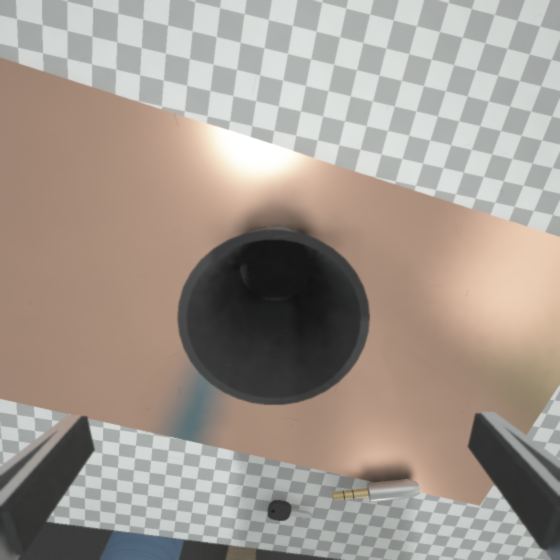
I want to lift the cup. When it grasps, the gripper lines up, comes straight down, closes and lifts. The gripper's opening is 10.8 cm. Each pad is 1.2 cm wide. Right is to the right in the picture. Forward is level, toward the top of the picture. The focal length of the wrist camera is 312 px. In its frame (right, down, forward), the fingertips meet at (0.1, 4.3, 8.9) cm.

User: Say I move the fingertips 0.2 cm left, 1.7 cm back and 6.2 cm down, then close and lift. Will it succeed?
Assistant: No.

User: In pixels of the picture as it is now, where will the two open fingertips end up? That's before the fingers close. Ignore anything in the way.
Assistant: (166, 363) and (386, 362)
